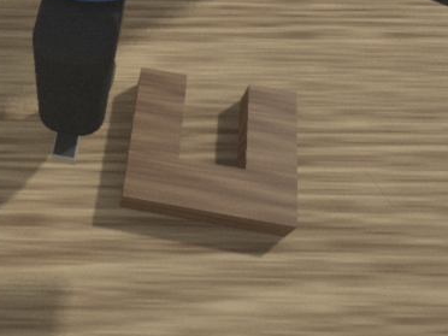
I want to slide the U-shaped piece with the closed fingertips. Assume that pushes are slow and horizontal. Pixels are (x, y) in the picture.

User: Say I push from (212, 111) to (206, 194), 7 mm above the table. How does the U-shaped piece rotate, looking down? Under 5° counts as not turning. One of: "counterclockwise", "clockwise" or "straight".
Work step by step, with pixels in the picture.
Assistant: In the picture, it goes mostly down.
The center of mass is at (209, 156).
The push's line passes through the center of mass.
Pushing down, through the center of mass, slides it with almost no turn.
Answer: straight
